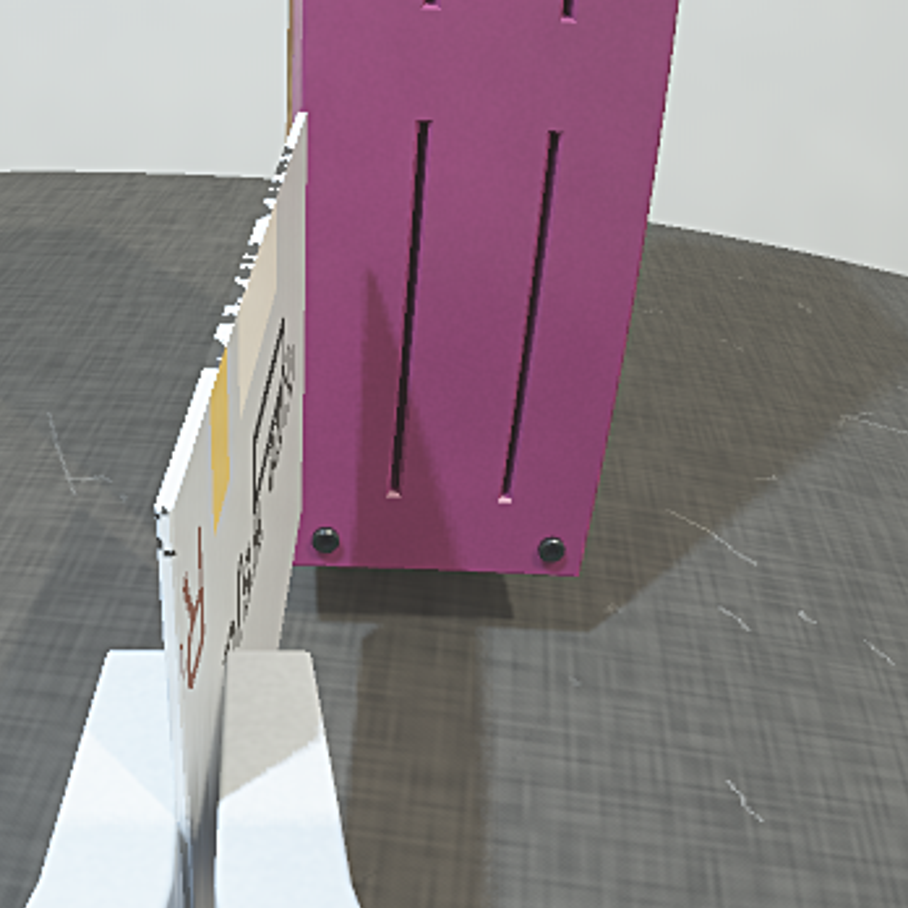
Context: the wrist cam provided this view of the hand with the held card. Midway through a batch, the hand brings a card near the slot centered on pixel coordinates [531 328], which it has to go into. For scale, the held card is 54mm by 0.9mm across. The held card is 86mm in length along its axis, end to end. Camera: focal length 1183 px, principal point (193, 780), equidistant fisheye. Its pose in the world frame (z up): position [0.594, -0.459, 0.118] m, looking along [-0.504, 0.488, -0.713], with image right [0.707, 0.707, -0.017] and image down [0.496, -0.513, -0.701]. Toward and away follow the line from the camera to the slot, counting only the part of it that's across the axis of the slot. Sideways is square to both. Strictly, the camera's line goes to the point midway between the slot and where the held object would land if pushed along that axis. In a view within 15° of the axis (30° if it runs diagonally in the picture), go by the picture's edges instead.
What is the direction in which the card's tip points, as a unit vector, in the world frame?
[-0.59, 0.81, 0.00]

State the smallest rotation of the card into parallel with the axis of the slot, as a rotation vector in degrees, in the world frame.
[0, 0, 6]

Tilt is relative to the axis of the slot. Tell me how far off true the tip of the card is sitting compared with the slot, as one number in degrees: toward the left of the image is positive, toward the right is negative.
-6°

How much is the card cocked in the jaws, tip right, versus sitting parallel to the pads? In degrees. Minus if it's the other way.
6

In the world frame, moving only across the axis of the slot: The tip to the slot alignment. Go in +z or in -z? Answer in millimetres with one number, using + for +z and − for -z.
-3.5

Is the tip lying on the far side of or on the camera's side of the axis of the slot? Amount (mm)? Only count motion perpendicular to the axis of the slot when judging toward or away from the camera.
camera's side, 13.5 mm

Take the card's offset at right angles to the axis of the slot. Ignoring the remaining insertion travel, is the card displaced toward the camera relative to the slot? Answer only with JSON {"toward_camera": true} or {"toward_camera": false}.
{"toward_camera": true}
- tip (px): (300, 325)
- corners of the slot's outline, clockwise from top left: (550, 142), (559, 143), (510, 493), (502, 492)
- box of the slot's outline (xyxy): [502, 142, 559, 493]
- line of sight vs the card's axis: 24 deg
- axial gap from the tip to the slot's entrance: 10.9 mm
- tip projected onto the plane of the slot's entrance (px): (298, 292)
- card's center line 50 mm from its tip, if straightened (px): (314, 556)
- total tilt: 6 deg
